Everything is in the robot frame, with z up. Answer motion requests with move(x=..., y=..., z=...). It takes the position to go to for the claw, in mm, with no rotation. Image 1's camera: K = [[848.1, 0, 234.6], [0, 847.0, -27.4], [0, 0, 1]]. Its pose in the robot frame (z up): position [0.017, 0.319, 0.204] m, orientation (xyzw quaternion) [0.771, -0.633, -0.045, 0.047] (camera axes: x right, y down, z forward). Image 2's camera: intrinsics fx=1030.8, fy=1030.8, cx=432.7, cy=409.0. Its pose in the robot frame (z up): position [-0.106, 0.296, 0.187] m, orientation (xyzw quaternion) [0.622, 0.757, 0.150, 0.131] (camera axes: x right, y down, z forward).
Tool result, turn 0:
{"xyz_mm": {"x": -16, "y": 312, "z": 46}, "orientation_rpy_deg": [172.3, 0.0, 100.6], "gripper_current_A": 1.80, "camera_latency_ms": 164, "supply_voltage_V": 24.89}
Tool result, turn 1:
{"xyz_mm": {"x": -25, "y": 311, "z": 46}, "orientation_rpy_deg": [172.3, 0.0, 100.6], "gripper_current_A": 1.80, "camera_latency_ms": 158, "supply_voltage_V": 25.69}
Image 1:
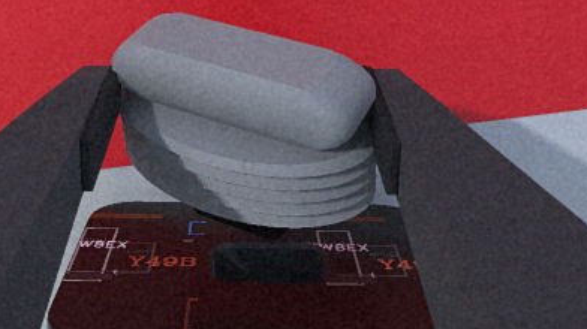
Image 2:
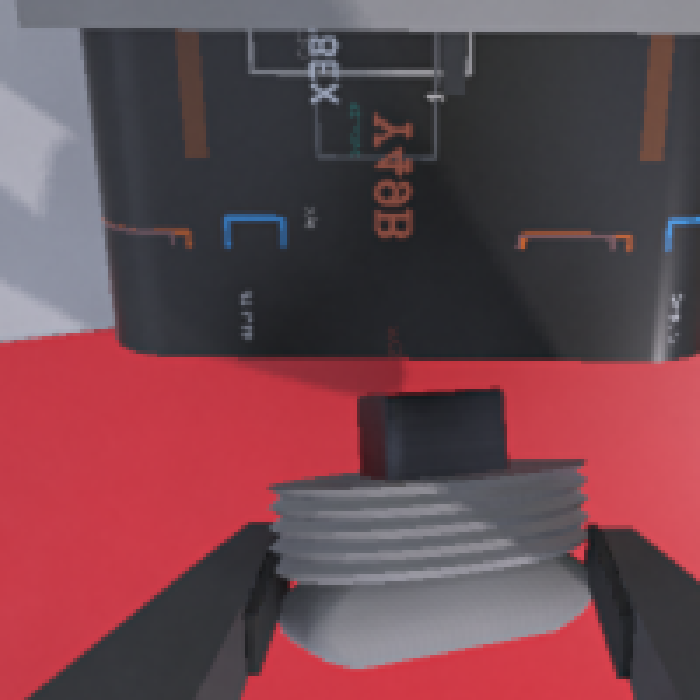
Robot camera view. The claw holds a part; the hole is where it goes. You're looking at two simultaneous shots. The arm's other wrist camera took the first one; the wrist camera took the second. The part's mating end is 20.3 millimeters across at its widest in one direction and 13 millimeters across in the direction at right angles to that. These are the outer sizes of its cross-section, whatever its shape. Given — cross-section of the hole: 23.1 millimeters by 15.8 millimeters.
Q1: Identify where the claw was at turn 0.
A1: {"x": -16, "y": 312, "z": 46}
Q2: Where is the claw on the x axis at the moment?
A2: -25
